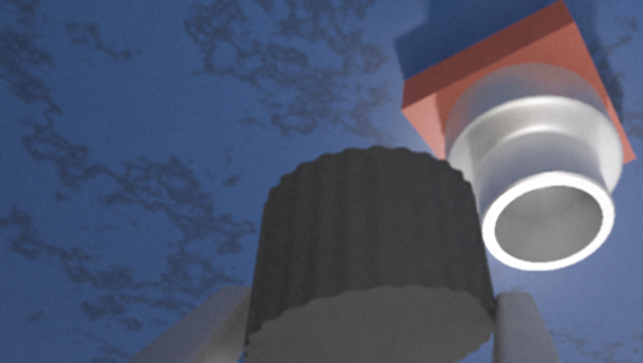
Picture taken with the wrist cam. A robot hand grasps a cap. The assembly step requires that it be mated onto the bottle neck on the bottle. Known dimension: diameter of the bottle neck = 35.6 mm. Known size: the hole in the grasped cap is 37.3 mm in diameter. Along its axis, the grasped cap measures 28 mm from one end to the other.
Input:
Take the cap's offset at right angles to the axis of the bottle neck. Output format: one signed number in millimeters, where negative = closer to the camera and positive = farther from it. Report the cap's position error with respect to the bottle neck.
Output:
-21
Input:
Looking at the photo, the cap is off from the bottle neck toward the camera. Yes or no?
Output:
Yes
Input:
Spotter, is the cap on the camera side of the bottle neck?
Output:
Yes
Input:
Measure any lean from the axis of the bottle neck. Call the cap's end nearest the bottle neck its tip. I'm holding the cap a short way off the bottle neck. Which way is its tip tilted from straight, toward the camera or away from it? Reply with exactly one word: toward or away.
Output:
toward
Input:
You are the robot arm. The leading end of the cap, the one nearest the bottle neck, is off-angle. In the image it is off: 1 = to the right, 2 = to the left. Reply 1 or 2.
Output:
2
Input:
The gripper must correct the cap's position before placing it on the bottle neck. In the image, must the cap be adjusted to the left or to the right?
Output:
To the right
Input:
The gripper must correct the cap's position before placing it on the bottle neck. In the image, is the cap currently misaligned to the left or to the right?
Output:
To the left
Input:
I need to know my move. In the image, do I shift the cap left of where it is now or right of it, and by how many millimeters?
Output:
Right of it, 40 mm
